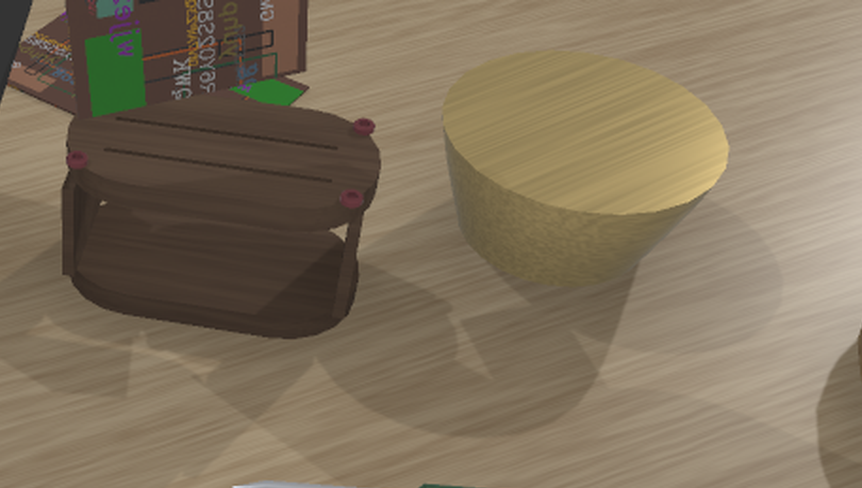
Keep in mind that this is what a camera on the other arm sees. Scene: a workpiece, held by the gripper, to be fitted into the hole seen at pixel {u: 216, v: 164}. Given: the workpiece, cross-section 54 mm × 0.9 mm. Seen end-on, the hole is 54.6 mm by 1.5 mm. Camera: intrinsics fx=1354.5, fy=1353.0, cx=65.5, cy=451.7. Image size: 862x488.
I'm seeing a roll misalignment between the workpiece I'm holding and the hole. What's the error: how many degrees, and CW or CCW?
27° CCW
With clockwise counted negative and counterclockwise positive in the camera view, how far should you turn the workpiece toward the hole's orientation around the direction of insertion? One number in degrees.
-27°
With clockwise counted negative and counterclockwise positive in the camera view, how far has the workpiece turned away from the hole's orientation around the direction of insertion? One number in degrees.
+27°
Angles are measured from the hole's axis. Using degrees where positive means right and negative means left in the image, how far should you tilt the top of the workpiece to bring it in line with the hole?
6°
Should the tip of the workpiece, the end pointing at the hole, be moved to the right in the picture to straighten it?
No
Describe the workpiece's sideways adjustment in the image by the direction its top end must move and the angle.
Right, 6°
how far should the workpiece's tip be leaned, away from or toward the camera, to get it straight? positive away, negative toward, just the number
+2°
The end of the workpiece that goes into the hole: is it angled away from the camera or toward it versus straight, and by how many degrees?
Toward the camera, 2°
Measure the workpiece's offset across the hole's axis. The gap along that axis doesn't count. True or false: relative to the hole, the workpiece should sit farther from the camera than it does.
False
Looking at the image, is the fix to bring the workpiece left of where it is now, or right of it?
The fix is to bring it right.
